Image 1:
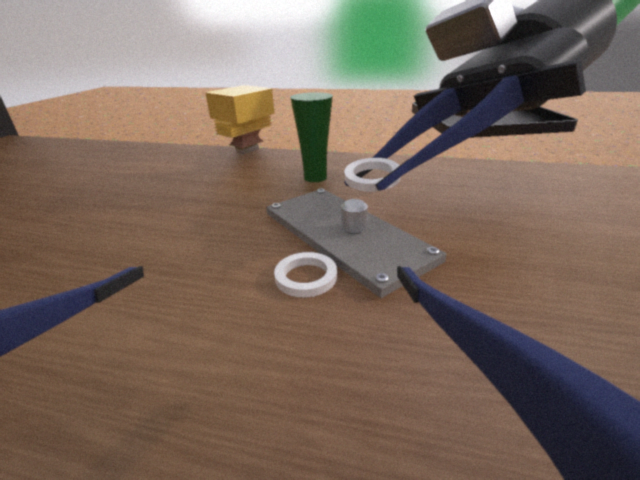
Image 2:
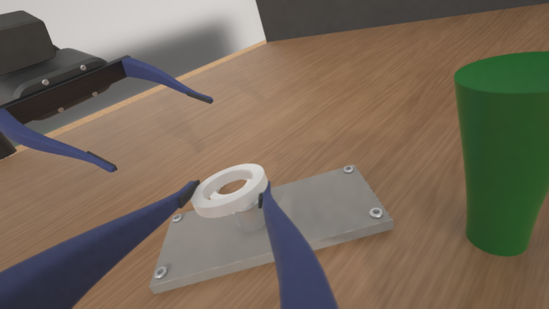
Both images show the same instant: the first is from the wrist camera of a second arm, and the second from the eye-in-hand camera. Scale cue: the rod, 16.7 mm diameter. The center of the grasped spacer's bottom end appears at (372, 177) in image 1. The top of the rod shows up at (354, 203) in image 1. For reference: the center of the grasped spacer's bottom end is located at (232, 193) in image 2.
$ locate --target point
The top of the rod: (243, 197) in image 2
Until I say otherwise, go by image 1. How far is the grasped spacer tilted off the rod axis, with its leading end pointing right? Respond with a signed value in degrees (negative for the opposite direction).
3

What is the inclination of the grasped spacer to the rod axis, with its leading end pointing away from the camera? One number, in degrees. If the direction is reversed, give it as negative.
6

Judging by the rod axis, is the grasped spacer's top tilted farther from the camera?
No

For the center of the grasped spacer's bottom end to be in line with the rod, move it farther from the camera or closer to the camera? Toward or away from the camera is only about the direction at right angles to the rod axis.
Closer

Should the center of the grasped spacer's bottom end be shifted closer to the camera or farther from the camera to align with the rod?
Closer
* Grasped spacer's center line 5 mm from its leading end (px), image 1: (372, 170)
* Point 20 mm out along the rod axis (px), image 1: (354, 173)
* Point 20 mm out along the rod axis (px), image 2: (230, 166)
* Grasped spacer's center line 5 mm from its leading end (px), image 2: (227, 184)
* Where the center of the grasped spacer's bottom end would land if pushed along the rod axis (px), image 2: (241, 215)
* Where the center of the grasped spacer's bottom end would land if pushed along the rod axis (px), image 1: (372, 197)

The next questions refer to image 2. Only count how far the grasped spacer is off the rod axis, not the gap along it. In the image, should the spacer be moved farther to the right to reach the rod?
Yes
